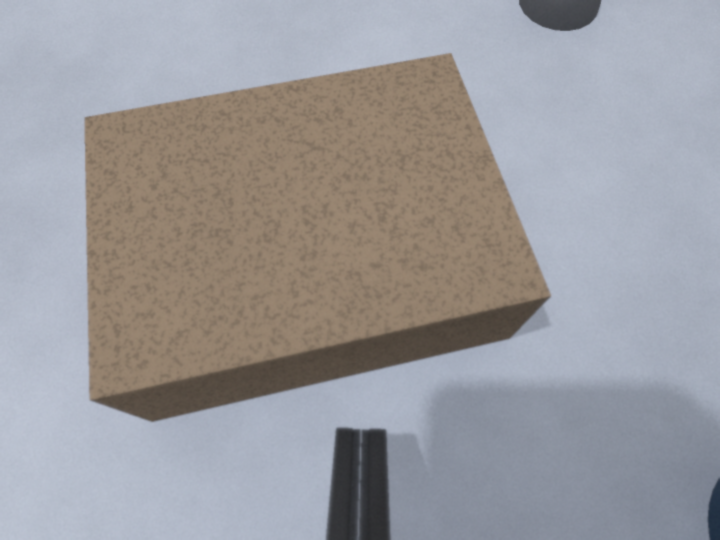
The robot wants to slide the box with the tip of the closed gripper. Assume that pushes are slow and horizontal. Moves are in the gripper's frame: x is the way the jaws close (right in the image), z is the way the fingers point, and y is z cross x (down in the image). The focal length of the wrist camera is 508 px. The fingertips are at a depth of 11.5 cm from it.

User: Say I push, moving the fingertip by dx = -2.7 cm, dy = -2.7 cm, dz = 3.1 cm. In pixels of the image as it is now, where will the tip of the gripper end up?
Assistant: (260, 276)

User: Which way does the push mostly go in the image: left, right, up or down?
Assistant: up

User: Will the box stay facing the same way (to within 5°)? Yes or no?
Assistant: No
